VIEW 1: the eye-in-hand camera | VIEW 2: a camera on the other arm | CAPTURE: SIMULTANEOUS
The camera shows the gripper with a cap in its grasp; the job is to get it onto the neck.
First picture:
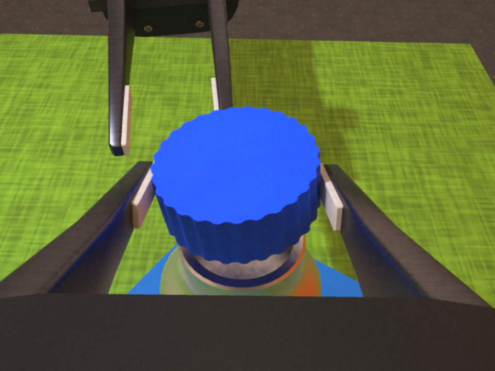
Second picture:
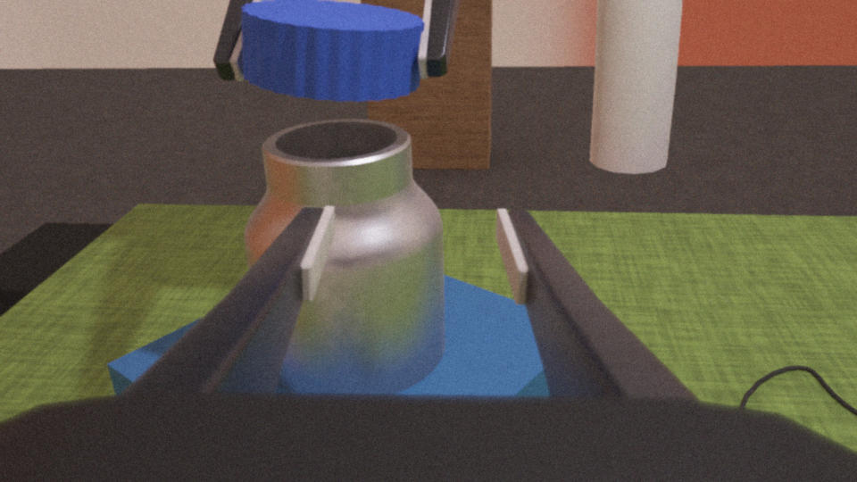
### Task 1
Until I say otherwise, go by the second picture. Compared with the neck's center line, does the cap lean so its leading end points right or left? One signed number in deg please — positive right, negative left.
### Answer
-6.7
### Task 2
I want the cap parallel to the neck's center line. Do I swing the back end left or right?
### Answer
left
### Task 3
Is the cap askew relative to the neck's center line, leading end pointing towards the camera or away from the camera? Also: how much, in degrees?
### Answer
away, 1.0 degrees
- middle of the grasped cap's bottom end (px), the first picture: (241, 199)
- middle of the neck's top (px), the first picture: (241, 235)
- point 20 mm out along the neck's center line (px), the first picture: (242, 199)
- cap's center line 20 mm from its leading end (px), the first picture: (234, 158)
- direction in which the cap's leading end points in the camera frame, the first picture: [0.10, 0.69, 0.71]
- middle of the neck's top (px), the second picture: (336, 138)
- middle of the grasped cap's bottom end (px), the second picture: (332, 78)
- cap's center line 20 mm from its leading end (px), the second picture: (334, 13)
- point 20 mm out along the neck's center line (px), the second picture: (331, 78)
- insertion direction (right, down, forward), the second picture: [0.03, 0.90, 0.43]
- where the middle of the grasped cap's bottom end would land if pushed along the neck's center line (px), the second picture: (337, 138)
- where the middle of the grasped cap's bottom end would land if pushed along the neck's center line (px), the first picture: (240, 235)
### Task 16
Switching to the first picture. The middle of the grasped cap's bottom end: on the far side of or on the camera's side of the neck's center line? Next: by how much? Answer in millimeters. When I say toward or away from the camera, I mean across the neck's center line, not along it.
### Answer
camera's side, 0.2 mm
